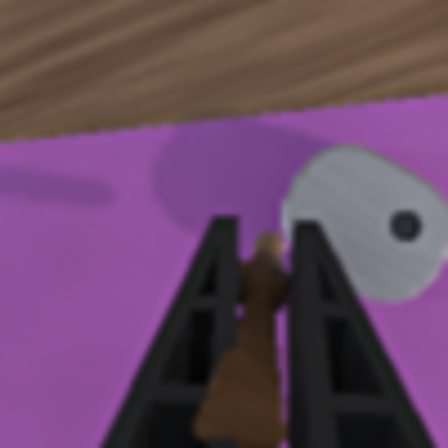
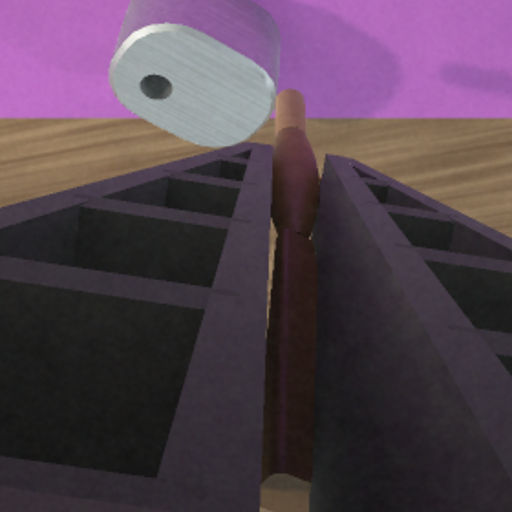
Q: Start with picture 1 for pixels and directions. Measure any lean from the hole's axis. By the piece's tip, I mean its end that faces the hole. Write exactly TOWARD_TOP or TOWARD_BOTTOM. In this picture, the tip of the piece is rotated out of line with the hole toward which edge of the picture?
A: TOWARD_TOP

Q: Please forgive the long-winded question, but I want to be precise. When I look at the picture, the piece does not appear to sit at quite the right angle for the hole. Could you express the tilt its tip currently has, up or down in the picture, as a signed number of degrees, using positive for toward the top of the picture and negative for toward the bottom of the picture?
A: +12°

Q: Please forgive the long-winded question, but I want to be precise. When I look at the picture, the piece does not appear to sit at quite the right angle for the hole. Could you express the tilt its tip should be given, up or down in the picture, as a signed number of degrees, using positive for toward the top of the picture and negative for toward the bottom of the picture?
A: -12°

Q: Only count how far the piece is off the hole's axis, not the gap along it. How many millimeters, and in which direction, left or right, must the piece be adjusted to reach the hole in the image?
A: 25.1 mm, right

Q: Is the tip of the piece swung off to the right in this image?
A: Yes.

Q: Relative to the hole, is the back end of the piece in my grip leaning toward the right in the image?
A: No

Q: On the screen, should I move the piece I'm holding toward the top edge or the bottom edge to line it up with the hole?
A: top
